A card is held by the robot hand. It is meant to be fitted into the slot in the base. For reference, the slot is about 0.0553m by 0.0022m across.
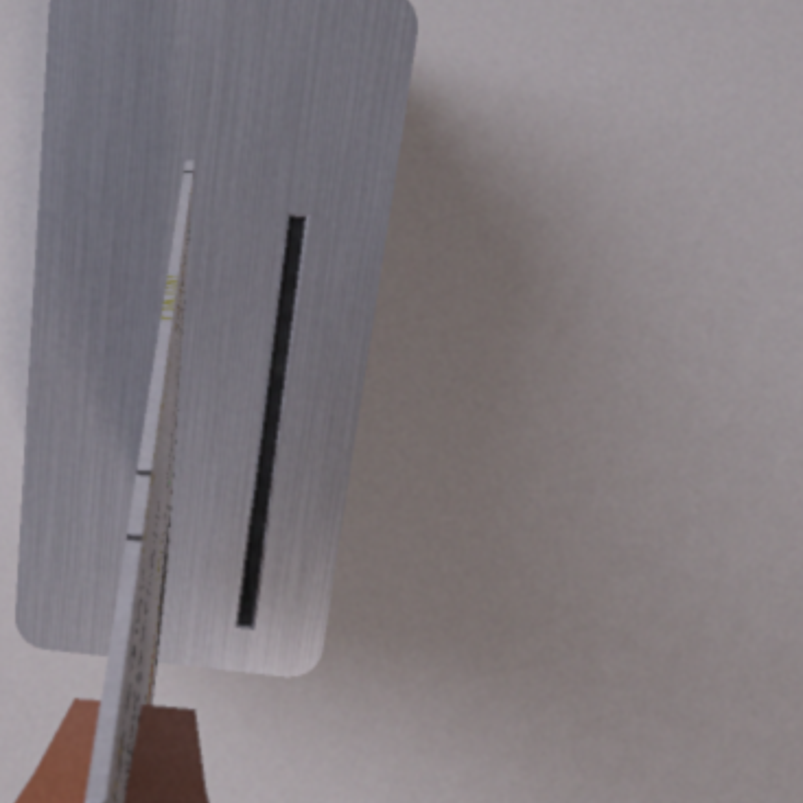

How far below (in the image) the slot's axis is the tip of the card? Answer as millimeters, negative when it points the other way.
-8
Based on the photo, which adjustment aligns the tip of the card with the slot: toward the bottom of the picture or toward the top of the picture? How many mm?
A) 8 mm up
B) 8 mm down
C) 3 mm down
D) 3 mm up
B
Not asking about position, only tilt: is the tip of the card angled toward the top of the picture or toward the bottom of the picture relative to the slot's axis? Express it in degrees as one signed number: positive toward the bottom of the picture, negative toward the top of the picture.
-20
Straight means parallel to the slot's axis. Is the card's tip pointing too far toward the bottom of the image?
No
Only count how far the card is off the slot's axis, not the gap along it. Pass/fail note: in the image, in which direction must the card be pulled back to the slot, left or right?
Right
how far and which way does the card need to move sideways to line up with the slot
12 mm right
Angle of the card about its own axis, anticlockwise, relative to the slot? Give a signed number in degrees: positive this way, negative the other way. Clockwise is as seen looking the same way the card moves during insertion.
1
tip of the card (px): (175, 388)
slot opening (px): (269, 433)
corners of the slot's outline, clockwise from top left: (288, 217), (306, 218), (253, 626), (237, 624)
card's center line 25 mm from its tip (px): (160, 509)
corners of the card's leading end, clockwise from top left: (184, 173), (193, 173), (168, 557), (161, 556)
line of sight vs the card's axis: 30°
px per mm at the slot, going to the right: 7.6
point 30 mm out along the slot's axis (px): (279, 488)
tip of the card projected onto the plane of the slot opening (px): (180, 371)
